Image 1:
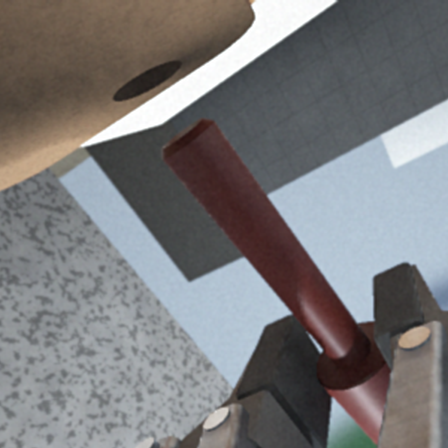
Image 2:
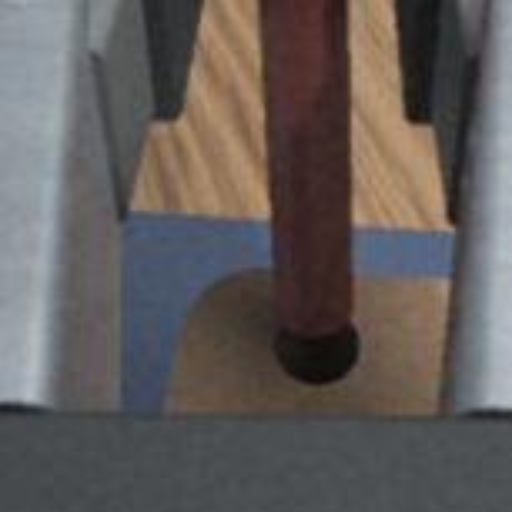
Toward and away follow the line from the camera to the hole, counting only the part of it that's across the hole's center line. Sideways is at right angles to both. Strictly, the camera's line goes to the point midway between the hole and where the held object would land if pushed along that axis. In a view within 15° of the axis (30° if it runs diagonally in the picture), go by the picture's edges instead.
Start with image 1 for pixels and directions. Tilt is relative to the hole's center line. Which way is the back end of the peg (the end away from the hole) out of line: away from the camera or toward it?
Away from the camera
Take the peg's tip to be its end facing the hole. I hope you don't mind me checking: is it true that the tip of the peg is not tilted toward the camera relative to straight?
No
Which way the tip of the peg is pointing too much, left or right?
It points too much to the left.
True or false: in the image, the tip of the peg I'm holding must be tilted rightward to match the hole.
True
